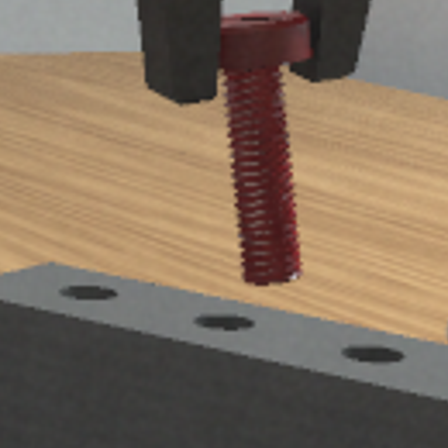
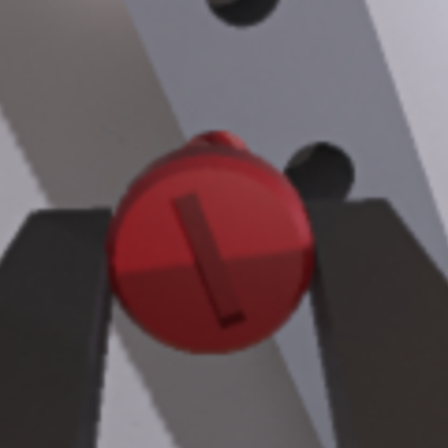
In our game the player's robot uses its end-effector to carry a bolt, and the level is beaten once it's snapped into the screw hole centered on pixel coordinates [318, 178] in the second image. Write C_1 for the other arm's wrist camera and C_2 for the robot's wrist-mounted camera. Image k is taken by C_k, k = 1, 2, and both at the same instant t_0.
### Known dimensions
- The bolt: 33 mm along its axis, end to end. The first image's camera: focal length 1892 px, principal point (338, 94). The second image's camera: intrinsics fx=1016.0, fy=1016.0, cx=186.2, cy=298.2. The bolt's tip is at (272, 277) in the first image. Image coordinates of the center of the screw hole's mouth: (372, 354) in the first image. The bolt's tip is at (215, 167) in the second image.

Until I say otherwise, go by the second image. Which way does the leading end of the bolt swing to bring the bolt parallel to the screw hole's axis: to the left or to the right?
Left

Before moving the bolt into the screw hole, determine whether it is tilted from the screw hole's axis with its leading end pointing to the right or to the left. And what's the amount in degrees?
8 degrees right

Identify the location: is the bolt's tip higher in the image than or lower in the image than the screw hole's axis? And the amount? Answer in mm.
4 mm higher

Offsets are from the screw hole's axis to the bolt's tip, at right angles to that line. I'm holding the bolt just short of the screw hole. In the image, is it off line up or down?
up

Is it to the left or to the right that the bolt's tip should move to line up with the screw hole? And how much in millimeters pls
13 mm right

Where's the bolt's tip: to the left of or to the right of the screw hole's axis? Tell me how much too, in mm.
13 mm left

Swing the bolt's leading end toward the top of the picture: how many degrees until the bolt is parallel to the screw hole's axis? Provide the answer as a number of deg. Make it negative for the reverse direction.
4

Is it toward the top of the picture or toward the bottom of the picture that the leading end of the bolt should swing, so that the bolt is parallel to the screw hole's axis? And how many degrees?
4 degrees up
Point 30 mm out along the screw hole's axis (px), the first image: (389, 124)
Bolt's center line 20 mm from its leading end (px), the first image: (256, 122)
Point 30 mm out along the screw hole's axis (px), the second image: (395, 274)
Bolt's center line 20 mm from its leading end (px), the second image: (211, 216)
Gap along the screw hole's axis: 10 mm
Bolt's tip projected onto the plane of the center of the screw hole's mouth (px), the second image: (203, 142)
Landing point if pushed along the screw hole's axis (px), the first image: (267, 356)

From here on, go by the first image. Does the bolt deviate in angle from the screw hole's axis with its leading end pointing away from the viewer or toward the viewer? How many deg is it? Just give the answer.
2 degrees away
